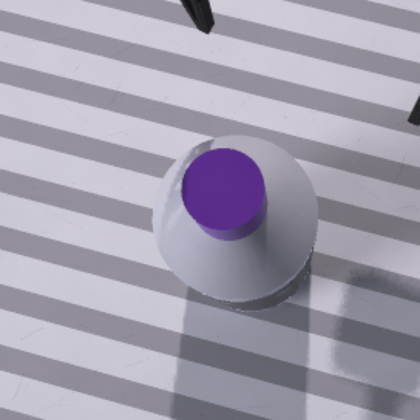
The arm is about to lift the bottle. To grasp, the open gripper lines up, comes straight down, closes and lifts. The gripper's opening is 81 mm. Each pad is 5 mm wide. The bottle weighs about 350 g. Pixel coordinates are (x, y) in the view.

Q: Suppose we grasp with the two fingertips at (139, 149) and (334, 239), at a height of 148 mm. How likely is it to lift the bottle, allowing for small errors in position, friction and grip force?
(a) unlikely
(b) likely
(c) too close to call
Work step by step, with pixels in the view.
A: Way in: clear.
The fingers overlap it by 29 mm from their tips.
Width at the pads: 28 mm
Once gripped, the pads press on it about 5° from head-on.
Weight: about 350 g
Center of mass: (244, 233), 5 mm horizontally from the middle of where it's gripped
The pads can hold that.
Answer: b
